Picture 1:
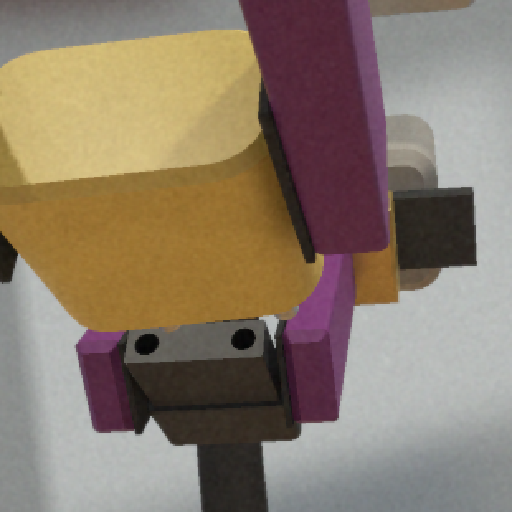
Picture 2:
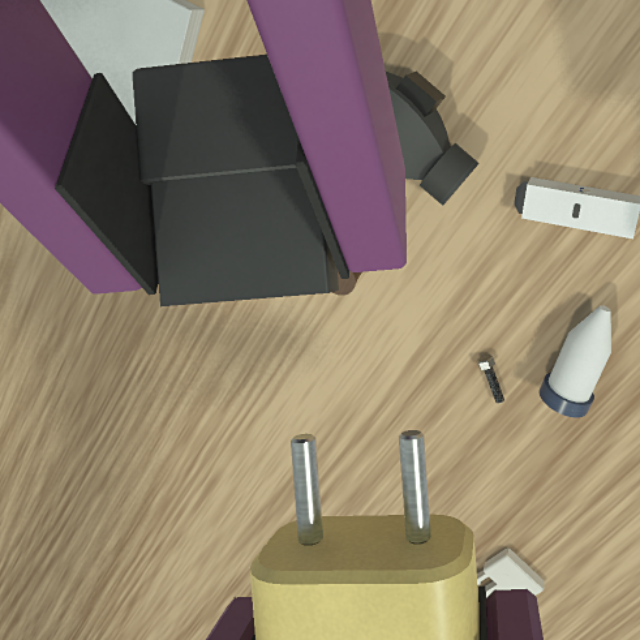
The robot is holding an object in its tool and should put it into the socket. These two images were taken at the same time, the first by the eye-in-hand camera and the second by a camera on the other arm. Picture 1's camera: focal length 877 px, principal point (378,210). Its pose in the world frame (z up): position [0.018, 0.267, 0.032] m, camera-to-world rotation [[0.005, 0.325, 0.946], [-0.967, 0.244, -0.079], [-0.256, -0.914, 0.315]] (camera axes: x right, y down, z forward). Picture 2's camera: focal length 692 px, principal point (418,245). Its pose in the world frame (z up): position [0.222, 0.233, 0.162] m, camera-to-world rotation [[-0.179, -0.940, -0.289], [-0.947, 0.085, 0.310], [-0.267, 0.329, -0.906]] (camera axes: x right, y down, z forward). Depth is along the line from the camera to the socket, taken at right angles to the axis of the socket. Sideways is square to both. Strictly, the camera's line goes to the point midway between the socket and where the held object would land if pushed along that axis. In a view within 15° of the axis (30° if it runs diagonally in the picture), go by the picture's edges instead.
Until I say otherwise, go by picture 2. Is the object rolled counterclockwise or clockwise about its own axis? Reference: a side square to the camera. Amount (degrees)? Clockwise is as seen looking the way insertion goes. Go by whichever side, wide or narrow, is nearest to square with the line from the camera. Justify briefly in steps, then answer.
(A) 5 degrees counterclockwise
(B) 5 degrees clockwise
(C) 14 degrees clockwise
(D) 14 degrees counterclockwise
Across its leading end, its midline runs from (291,437) to (423,432)
Square to the camera, that would run from (288,441) to (423,427)
So it's rolled about 14° counterclockwise
=> D

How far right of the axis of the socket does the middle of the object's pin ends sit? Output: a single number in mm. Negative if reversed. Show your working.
Leading end at (356,434), socket at (251,298)
Gap along the axis ≈ 25.2 mm
Pushed straight in, it lands at (344,288)
Its miss has a component of 93.1 px right
Scale that way ≈ 6.1 px/mm
Offset = 93.1 / 6.1 = 15.3 mm
=> 15.3

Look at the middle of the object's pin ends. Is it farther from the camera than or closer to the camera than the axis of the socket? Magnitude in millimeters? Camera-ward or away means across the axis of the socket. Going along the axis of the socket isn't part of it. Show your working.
Picture 2: leading end at (356,434), socket at (251,298)
Picture 1: leading end at (228,316), socket at (194,341)
Let g be the gap along the axis, d the offset away from picture 2's camera, and s the offset to the right in picture 2
s ≈ 15.3 mm
In picture 2 it looks 25.0 mm out along the axis: 1.0 g - 0.04 d = 25.0
In picture 1 it looks 6.6 mm across the axis (right is positive): -0.7 d + 0.71 s = 6.6
Solving: g = 25.2 mm, d = 6.1 mm
=> farther, 6.1 mm

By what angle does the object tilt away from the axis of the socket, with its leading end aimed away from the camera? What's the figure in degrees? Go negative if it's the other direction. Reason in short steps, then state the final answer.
Leading end at (356,434)
30 mm back along its center line: (369,606)
If it were straight, that would be at (370,609)
The difference has a component of 3.7 px farther from the camera
At about 2.87 px/mm, that's 3.7 / 2.87 = 1.3 mm
Its tail end leans asin(1.3 / 30) = 2° that way, so its leading end points closer to the camera
=> -2

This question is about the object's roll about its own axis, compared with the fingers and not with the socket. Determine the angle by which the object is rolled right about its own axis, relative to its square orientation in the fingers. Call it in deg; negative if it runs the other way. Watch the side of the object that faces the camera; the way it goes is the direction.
-3

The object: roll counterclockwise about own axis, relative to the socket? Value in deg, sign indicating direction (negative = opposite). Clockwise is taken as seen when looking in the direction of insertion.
3
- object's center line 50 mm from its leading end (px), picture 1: (124,114)
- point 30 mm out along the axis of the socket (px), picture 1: (149,254)
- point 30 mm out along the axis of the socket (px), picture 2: (266,485)
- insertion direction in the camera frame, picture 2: [-0.08, -1.00, 0.02]
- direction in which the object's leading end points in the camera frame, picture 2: [-0.07, -1.00, -0.02]
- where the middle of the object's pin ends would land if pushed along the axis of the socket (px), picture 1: (258,384)
